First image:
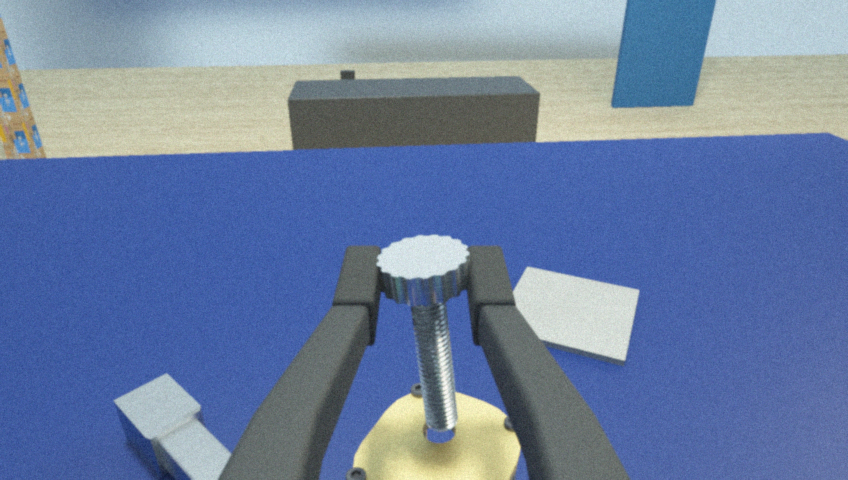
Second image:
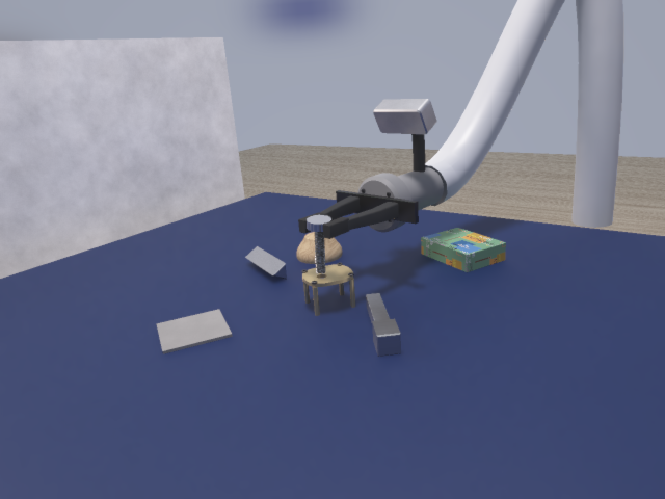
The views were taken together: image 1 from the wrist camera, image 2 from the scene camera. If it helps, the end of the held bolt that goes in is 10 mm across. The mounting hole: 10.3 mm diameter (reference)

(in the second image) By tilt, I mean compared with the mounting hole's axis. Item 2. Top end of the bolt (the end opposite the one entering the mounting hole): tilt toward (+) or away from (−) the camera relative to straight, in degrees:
5°

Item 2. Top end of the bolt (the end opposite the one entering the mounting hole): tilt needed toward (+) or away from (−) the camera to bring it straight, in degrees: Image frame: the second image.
-5°

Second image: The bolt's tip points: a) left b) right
a

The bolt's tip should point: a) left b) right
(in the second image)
b
